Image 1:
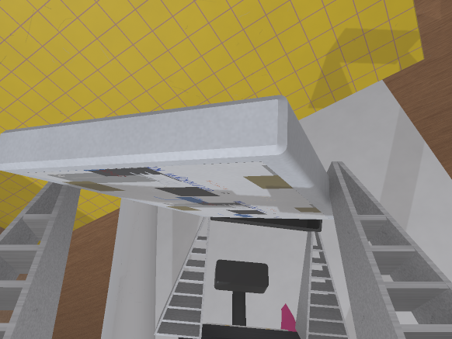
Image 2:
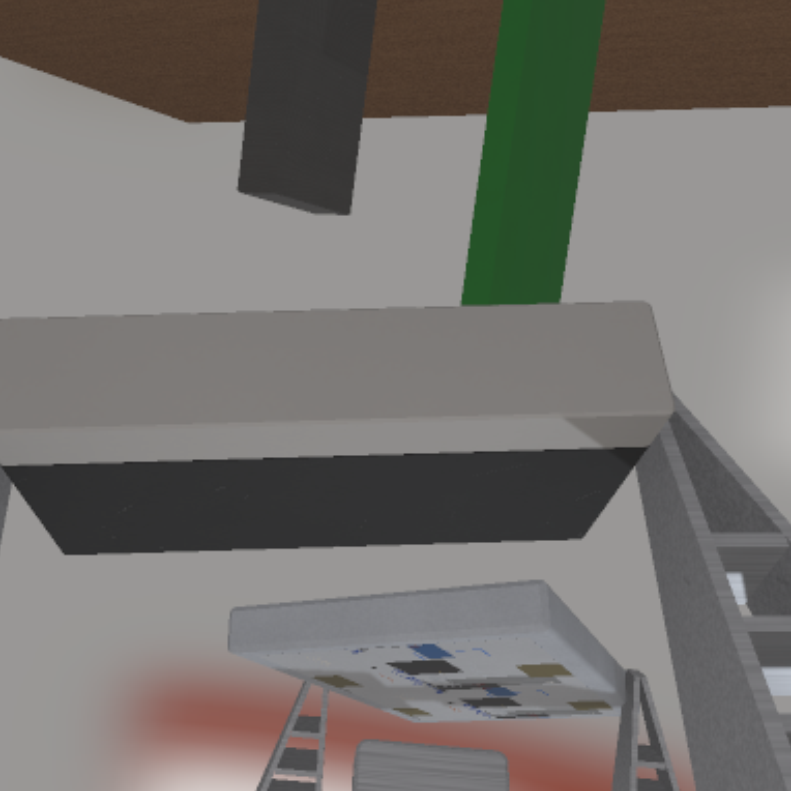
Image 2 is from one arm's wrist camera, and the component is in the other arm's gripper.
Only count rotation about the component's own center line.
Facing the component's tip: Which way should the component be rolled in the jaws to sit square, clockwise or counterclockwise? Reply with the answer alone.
Clockwise
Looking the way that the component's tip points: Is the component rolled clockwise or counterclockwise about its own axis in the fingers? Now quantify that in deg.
4° clockwise
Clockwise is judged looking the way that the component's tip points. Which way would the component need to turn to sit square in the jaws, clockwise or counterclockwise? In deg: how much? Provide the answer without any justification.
4° counterclockwise
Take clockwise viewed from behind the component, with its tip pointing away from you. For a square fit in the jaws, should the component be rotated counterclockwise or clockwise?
Counterclockwise
